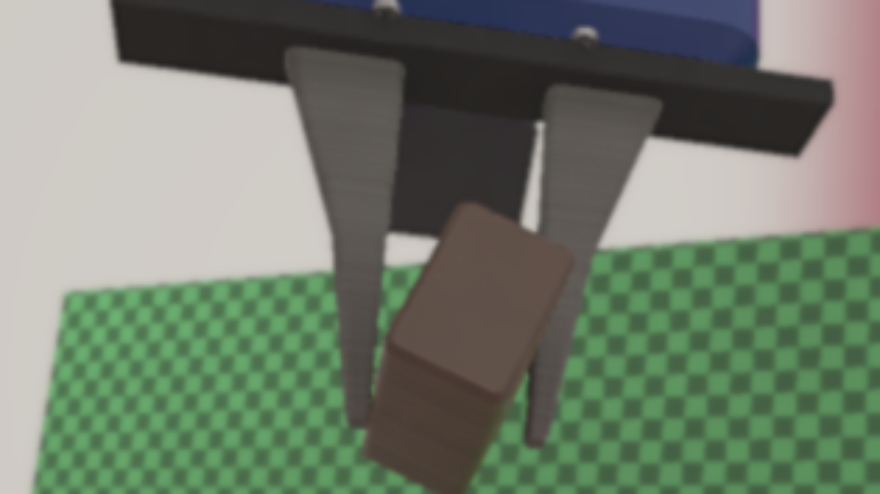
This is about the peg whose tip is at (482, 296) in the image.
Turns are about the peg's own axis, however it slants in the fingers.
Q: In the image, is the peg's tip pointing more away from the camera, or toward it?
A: Toward
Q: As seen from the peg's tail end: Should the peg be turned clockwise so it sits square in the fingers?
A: Yes
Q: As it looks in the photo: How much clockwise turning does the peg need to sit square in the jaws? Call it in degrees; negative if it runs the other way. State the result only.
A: -21.3
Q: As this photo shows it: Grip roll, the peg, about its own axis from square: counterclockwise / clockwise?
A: Clockwise
